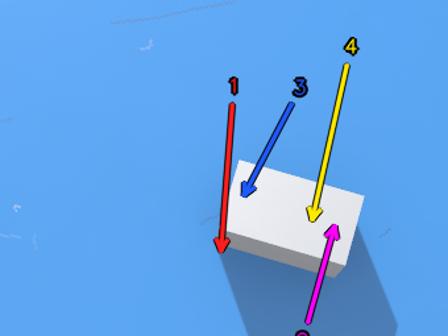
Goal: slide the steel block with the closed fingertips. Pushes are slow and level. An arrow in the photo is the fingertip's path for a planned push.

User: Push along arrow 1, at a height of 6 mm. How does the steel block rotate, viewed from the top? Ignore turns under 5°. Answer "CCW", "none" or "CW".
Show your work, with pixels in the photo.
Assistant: The push goes from (232, 104) to (221, 250).
In the photo, it goes mostly down.
The center of mass is at (287, 220).
The push's line passes left of the center of mass.
Pushing down, left of the center of mass, turns it counterclockwise.
Answer: CCW
